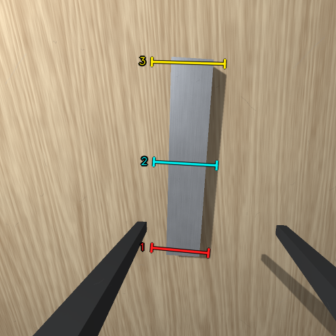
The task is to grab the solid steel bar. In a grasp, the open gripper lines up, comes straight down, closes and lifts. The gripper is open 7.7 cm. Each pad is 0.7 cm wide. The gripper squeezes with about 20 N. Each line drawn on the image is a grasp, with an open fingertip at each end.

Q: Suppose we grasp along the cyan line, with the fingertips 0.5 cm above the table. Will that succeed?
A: Yes
